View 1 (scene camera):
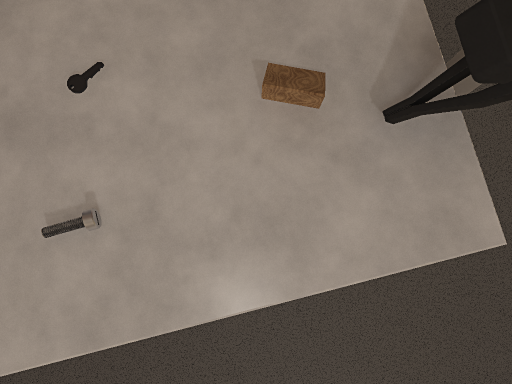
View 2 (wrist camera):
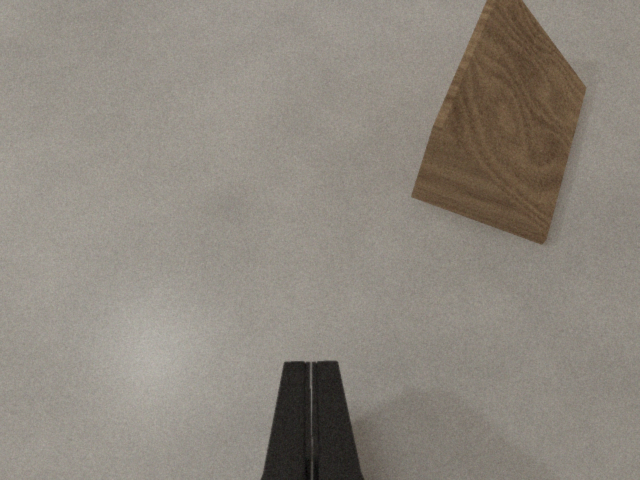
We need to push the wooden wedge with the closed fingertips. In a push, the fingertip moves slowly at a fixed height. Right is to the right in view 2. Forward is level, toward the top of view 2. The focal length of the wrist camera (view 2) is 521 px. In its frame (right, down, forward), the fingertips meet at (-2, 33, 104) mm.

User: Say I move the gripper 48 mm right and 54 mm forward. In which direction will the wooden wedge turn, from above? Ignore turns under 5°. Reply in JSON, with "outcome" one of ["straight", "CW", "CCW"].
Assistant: {"outcome": "CCW"}
